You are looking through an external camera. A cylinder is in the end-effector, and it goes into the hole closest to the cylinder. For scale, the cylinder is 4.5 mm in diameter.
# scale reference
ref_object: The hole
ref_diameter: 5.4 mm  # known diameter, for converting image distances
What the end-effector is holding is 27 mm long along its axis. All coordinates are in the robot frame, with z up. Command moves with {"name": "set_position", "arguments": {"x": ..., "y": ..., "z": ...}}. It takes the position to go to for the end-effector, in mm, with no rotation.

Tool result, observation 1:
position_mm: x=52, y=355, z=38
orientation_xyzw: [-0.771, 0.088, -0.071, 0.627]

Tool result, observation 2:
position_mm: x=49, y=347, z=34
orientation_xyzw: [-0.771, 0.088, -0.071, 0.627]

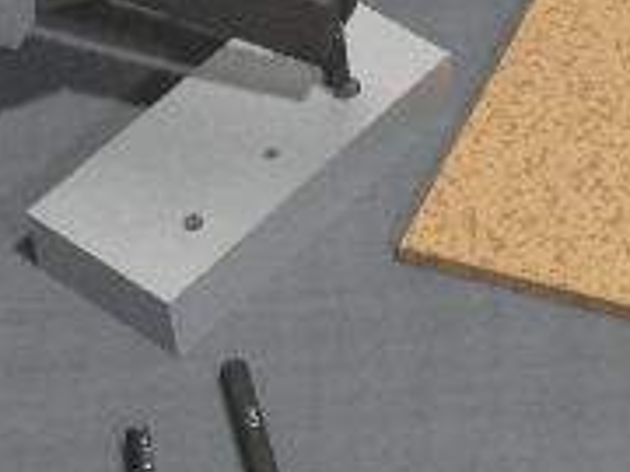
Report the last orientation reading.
[-0.771, 0.088, -0.071, 0.627]
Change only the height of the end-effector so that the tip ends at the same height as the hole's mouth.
{"name": "set_position", "arguments": {"x": 49, "y": 347, "z": 33}}
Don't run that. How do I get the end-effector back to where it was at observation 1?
{"name": "set_position", "arguments": {"x": 52, "y": 355, "z": 38}}
